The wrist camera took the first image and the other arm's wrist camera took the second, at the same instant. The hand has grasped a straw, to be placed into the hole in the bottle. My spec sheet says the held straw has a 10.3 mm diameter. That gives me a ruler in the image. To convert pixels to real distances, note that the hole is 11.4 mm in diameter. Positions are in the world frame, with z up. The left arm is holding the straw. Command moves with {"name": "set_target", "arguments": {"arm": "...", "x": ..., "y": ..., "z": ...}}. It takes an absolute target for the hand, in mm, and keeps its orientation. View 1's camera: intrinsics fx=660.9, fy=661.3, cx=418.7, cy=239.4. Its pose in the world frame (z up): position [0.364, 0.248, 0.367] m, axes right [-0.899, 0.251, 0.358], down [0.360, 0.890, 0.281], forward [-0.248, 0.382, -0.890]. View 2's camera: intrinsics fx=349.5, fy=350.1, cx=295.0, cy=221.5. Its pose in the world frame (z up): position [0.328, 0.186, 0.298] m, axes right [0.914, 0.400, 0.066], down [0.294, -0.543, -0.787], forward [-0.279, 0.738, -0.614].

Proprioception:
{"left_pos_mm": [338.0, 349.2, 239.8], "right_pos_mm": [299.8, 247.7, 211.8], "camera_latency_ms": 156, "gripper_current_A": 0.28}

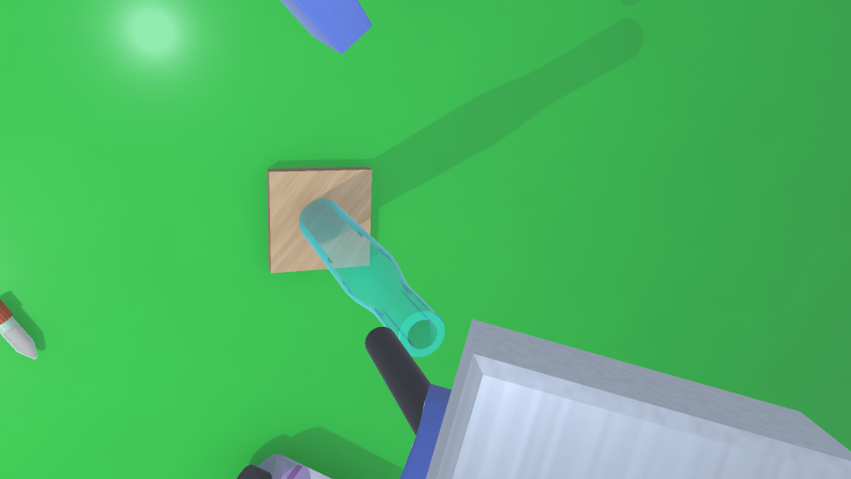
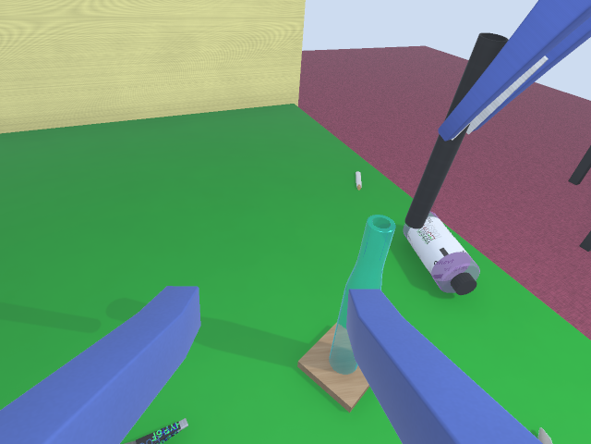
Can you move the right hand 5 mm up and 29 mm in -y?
{"name": "set_target", "arguments": {"arm": "right", "x": 299.8, "y": 218.7, "z": 216.8}}
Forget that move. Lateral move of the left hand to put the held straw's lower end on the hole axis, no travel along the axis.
{"name": "set_target", "arguments": {"arm": "left", "x": 320.2, "y": 363.0, "z": 239.8}}
